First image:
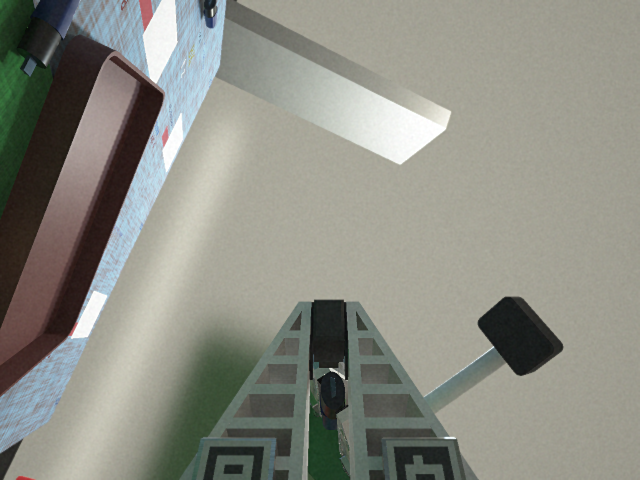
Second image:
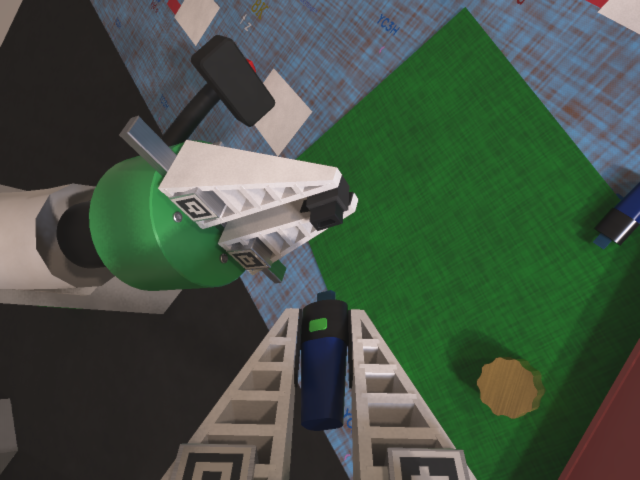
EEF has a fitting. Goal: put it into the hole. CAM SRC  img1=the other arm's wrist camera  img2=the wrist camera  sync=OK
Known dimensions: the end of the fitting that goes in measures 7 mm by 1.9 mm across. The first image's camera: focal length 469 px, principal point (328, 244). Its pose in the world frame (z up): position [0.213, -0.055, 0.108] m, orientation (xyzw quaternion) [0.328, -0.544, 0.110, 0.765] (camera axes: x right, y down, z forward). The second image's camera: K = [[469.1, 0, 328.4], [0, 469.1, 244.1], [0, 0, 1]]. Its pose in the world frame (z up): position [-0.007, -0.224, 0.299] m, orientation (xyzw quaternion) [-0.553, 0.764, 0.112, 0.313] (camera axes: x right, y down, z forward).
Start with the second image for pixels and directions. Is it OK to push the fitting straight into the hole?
Not yet. Swing the fitting's tail end 3 deg left, pivoting on its tip. Turn it 5 deg counterclockwise, as seen from its tail end. Move the fitting 1.8 mm left and 3.2 mm away from the camera. Then push it straight in.
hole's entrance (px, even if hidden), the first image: (328, 352)
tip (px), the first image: (333, 384)
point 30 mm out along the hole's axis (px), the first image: (328, 386)
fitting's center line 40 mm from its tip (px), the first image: (331, 414)
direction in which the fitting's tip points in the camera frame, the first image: [0.01, -0.60, -0.80]
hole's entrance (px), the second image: (326, 223)
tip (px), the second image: (325, 292)
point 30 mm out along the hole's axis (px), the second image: (320, 285)
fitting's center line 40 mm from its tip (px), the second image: (322, 405)
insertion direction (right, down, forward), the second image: [0.06, -0.77, 0.63]
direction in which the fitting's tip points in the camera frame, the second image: [0.01, -0.77, 0.64]
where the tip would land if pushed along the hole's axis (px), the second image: (330, 218)
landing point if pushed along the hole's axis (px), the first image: (333, 344)

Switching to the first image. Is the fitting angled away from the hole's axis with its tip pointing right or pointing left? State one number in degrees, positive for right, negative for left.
+1

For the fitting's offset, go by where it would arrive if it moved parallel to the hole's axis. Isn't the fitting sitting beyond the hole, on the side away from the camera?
Yes

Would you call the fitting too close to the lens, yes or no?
No
